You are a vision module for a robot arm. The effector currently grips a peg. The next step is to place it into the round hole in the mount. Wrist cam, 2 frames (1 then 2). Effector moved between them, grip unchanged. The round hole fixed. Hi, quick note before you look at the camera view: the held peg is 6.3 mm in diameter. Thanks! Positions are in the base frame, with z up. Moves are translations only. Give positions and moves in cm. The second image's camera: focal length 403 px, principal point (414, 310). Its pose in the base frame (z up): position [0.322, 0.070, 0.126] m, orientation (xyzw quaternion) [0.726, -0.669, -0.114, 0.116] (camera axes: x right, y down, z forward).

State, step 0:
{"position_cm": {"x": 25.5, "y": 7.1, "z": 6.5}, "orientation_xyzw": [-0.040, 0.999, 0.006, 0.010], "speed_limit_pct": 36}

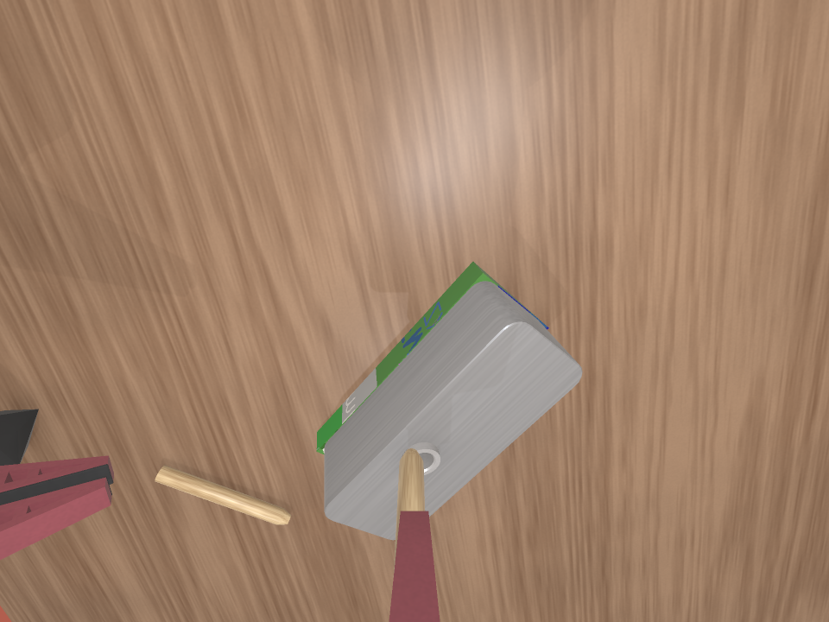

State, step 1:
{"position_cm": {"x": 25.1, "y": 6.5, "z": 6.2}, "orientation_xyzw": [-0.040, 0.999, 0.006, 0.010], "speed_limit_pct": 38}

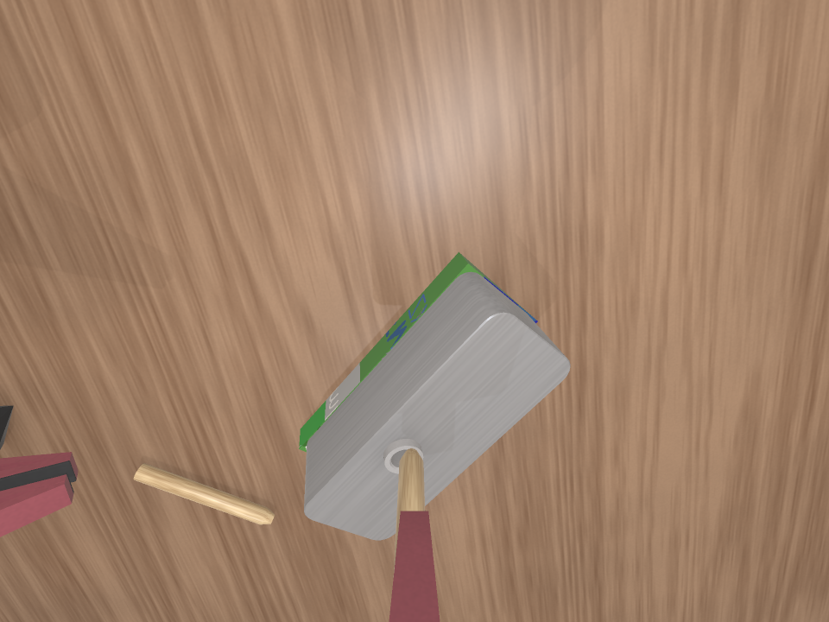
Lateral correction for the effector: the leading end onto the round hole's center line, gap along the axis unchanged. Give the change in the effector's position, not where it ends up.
{"x": -0.6, "y": 0.1, "z": -0.1}
